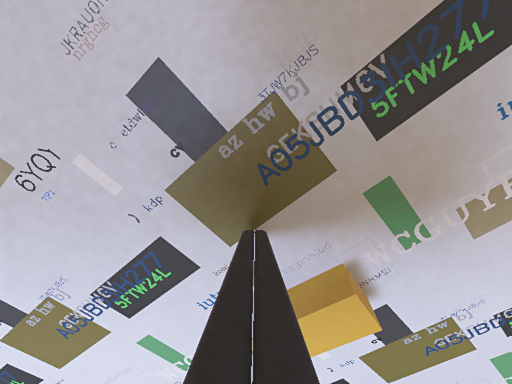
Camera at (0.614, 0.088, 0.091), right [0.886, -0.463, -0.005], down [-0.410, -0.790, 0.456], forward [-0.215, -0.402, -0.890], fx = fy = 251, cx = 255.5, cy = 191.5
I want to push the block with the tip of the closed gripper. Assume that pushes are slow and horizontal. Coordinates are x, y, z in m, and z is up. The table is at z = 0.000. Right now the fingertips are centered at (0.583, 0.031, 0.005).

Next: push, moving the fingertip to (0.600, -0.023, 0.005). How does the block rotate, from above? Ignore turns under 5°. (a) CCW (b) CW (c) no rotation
b
